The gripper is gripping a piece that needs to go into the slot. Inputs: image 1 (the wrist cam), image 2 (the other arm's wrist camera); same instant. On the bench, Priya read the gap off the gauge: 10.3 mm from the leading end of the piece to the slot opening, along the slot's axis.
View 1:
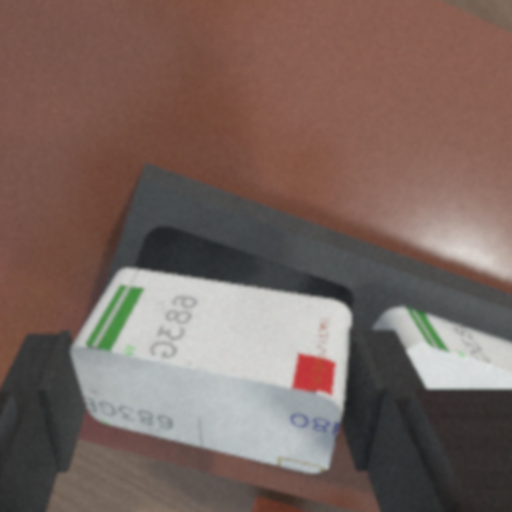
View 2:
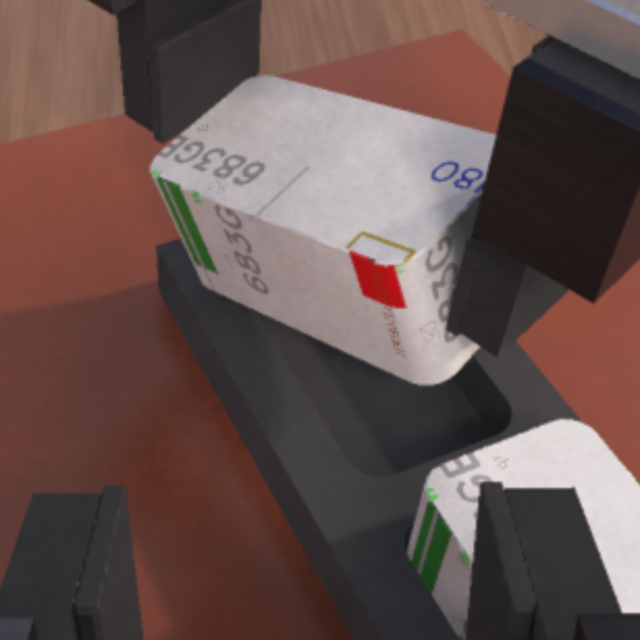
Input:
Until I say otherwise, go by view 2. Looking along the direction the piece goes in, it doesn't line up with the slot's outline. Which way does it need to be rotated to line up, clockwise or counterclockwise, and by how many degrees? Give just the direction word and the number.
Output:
clockwise 22

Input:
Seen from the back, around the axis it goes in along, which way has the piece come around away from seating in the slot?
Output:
Counterclockwise

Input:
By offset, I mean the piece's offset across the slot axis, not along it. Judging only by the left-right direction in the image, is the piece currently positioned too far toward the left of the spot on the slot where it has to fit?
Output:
Yes

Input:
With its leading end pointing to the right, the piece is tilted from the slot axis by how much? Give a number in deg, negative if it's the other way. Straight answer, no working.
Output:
19

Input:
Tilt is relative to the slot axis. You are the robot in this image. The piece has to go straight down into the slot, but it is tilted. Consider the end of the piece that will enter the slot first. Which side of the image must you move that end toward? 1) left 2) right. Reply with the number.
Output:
1

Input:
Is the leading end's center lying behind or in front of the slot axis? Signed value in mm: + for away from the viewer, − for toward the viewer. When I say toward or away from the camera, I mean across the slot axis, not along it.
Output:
2.2

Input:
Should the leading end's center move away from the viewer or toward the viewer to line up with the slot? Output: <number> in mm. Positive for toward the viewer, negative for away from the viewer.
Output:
2.2
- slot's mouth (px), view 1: (237, 304)
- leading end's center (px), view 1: (227, 326)
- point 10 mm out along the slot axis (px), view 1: (239, 327)
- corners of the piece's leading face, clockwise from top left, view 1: (113, 265), (354, 302), (336, 385), (129, 344)
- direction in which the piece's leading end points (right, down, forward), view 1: [0.29, -0.65, 0.70]
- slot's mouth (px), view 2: (361, 331)
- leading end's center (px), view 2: (356, 276)
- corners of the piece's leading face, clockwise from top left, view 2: (190, 280), (293, 183), (547, 271), (437, 395)
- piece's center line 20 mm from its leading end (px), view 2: (325, 179)
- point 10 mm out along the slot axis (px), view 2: (367, 289)
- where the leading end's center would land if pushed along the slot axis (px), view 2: (350, 320)
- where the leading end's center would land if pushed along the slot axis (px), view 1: (225, 302)

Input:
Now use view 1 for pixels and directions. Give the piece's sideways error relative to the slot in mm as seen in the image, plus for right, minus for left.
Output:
-2.9 mm

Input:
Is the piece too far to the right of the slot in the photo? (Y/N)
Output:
N
